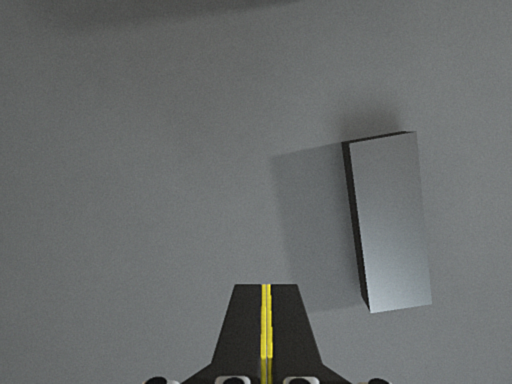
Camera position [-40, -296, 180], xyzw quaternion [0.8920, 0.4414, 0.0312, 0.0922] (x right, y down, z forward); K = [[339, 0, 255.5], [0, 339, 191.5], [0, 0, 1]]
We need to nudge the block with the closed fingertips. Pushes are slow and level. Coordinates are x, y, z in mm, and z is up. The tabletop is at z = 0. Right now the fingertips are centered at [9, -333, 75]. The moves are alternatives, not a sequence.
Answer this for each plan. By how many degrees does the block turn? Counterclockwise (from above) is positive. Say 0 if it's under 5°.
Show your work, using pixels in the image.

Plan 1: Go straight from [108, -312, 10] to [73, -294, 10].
Center of mass: [386, 222]
Path: [402, 358] to [395, 294]
The line of the push goes through the center of mass.
That leaves almost no lever to turn it.
Answer: 0

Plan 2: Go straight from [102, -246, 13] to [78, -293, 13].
Center of mass: [386, 222]
Path: [506, 286] to [403, 302]
Looking along the push, its line passes 44 mm left of the center of mass.
Pushing on the left turns it clockwise.
Answer: -22

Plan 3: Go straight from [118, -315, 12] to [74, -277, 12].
Center of mass: [386, 222]
Path: [408, 376] to [425, 280]
Looking along the push, its line passes 23 mm right of the center of mass.
Pushing on the right turns it counterclockwise.
Answer: 7

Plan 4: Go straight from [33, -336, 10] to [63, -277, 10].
Center of mass: [386, 222]
Path: [287, 281] to [412, 262]
Looking along the push, its line passes 24 mm right of the center of mass.
Pushing on the right turns it counterclockwise.
Answer: 42

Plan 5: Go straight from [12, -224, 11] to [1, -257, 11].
Center of mass: [386, 222]
Path: [449, 121] to [380, 144]
Looking along the push, its line passes 40 mm right of the center of mass.
Pushing on the right turns it counterclockwise.
Answer: 26
